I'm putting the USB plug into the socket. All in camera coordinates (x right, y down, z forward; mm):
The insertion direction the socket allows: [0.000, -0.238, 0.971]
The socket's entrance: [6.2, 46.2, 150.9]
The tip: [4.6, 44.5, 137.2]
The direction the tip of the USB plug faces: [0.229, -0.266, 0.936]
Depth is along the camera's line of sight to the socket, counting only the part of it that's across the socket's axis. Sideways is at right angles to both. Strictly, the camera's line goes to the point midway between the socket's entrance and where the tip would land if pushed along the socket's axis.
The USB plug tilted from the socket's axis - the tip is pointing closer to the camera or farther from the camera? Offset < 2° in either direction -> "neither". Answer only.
neither
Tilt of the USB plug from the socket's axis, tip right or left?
right
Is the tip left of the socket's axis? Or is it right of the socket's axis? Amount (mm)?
left, 1 mm
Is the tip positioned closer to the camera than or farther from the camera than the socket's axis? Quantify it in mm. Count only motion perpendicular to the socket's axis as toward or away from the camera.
closer, 5 mm
